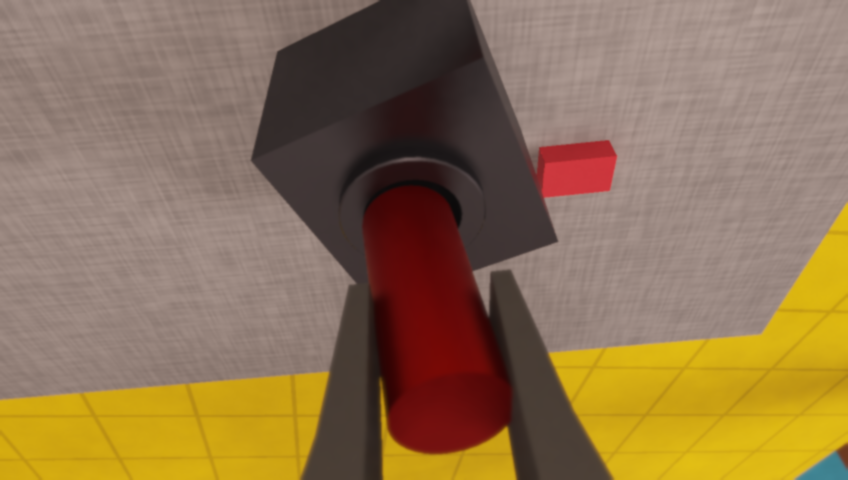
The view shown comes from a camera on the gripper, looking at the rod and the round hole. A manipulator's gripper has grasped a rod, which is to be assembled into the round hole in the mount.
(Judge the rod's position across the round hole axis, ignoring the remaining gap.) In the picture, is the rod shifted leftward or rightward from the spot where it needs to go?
It's shifted leftward.
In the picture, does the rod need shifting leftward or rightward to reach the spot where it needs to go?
It needs shifting rightward.
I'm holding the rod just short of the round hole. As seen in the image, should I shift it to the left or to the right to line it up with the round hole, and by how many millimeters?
To the right, 1.3 mm
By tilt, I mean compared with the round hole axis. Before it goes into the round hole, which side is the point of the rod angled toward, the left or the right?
It's angled toward the left.
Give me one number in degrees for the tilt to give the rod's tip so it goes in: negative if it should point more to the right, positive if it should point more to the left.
-6°
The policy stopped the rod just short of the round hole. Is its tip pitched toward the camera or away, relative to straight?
Its tip is pitched away from the camera.
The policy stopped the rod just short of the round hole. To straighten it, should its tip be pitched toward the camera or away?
Its tip should be pitched toward the camera.
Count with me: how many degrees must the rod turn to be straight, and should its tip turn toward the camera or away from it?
7 degrees, toward the camera.
